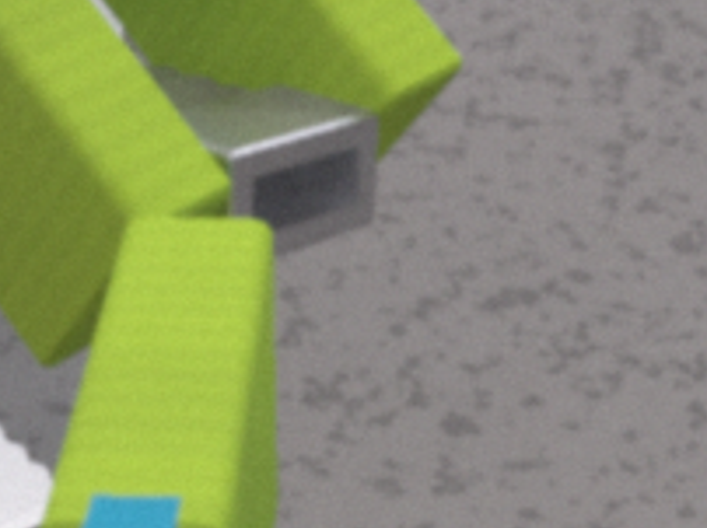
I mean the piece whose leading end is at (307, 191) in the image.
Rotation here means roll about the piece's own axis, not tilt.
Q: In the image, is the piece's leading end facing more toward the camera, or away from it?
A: toward

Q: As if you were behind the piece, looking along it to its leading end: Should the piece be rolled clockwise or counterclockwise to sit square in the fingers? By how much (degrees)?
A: 9.9° clockwise
